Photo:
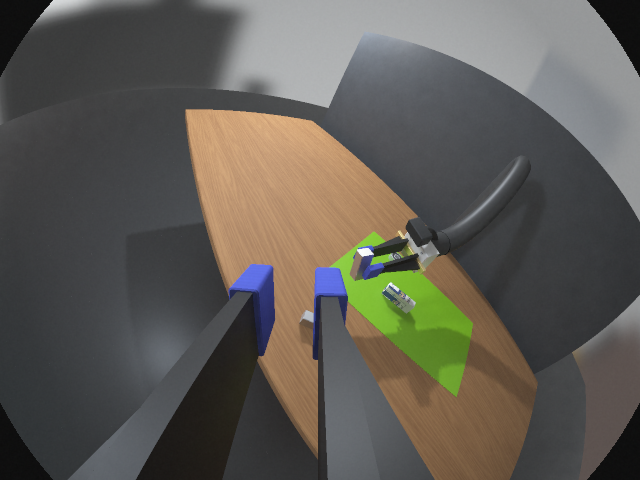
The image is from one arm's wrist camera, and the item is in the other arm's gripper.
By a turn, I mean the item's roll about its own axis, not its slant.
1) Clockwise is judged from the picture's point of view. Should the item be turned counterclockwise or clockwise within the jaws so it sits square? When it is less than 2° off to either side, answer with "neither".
Clockwise
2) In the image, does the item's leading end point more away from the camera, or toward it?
Toward
